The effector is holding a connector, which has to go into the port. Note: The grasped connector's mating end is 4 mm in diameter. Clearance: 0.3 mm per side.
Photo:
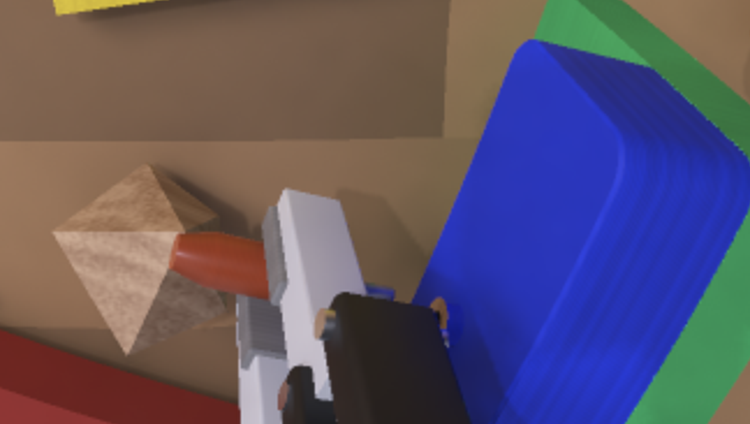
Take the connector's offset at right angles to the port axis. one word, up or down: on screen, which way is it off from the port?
up

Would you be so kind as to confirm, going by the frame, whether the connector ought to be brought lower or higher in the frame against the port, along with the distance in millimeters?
Lower, 4 mm

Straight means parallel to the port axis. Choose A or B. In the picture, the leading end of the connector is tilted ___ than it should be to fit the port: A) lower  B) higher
A

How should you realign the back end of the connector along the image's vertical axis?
Tilt it down

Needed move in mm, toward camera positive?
13 mm

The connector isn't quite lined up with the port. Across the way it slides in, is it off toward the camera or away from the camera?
away

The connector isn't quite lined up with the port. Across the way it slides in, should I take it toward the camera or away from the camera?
toward
